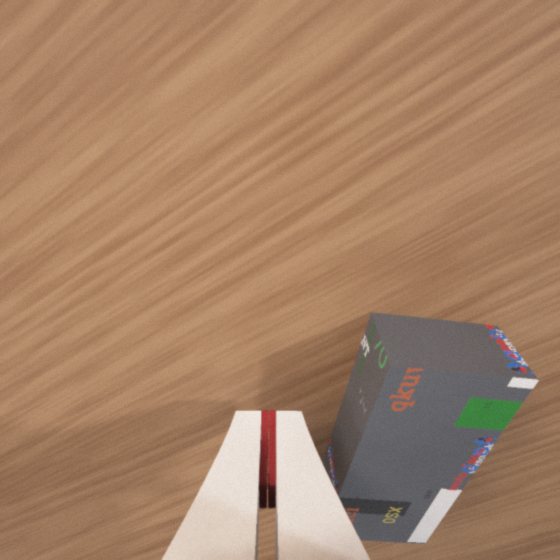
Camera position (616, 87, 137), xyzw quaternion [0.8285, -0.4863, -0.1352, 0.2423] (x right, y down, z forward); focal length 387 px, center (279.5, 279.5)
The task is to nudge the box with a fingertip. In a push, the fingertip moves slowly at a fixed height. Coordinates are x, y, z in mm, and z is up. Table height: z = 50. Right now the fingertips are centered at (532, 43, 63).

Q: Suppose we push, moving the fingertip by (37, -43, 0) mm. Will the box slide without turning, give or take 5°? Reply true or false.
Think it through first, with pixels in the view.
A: The push goes from (268, 422) to (469, 393).
In the view, it goes mostly right.
The center of mass is at (401, 441). Projected to the push's height, it's at (403, 449).
The push's line passes above the center of mass.
Pushing right, above the center of mass, turns it clockwise.
Answer: false

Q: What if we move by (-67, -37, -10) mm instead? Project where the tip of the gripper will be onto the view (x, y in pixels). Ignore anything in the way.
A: (269, 519)

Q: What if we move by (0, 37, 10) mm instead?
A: (135, 410)
